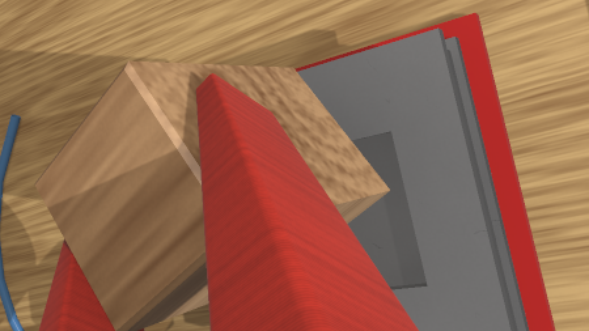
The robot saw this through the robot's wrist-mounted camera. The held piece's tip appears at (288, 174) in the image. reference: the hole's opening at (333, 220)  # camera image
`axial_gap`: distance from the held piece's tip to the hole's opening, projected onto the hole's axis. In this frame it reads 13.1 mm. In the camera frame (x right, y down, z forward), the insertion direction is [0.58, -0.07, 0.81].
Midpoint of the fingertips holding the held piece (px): (163, 168)
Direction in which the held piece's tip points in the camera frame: [0.69, -0.09, 0.72]
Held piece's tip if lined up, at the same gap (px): (316, 226)
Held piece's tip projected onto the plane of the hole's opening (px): (306, 171)

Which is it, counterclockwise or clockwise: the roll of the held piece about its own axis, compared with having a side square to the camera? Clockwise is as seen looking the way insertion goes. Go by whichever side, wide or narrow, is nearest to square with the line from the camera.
Counterclockwise

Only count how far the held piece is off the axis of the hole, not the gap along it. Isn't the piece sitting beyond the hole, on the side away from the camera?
Yes

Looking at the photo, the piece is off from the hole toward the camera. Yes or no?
No

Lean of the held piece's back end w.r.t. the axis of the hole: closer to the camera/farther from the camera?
Farther

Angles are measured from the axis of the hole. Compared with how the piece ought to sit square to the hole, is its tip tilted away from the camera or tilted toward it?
Toward it

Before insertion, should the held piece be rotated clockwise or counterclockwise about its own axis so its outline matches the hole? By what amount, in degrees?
Clockwise, 26°

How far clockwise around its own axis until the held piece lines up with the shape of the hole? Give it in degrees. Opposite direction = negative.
26
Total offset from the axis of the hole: 16 mm
